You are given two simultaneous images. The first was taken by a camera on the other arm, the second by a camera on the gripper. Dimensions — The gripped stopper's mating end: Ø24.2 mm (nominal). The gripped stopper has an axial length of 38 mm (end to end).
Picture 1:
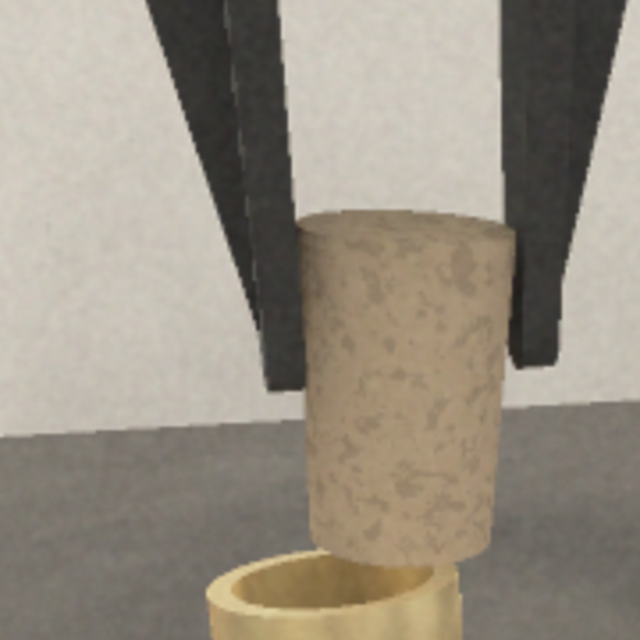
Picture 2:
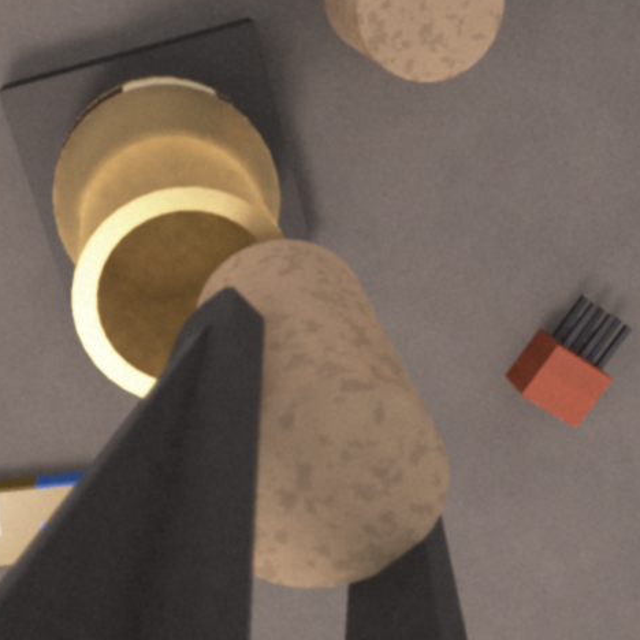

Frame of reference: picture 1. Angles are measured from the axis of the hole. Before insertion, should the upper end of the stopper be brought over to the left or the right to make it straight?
left

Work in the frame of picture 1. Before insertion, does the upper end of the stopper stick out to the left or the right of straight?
right

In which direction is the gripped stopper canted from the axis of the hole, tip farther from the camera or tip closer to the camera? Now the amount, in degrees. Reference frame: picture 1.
farther, 6°

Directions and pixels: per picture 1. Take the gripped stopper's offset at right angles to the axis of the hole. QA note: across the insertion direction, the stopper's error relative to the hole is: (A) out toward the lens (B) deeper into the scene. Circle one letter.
B

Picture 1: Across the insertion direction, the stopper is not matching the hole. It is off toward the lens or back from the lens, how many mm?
Back from the lens, 9 mm.

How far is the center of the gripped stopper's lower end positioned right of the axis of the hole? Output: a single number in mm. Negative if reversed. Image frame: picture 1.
9

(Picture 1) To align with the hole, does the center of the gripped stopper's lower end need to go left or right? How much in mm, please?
left, 9 mm
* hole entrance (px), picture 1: (333, 579)
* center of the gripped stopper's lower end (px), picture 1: (401, 535)
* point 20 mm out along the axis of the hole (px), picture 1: (315, 415)
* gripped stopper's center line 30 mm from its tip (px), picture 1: (405, 296)
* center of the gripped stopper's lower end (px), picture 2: (281, 318)
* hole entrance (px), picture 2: (188, 299)
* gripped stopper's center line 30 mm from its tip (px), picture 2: (314, 445)
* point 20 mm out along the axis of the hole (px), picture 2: (199, 353)
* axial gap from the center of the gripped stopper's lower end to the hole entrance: 3 mm
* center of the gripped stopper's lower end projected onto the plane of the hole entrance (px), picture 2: (278, 311)
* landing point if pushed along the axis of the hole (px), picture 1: (402, 554)

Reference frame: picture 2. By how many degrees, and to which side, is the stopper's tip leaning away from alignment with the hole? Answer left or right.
4 degrees, right

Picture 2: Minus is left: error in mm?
11 mm

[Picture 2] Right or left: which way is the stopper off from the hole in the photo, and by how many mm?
Right, 11 mm
